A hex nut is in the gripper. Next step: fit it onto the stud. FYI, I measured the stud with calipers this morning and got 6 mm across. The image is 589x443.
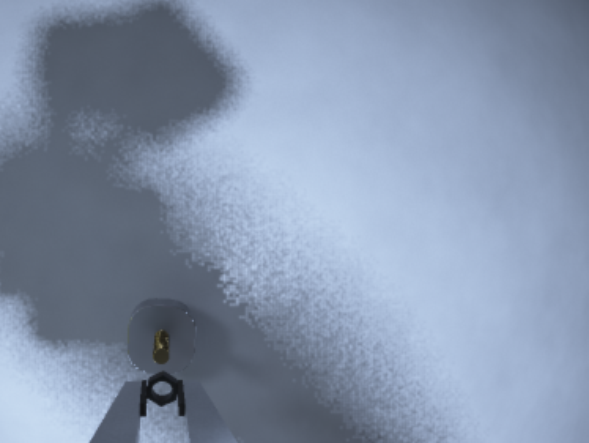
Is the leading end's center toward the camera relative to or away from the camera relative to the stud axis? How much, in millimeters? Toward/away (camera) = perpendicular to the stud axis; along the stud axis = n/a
away, 7.3 mm

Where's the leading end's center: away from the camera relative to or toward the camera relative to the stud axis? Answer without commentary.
away

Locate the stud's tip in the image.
(161, 356)

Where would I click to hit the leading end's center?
(162, 385)

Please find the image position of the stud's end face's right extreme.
(169, 357)

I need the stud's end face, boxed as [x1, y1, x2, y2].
[152, 349, 169, 364]

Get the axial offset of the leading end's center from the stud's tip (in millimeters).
8.2 mm

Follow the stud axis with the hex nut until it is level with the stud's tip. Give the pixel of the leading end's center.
(162, 376)
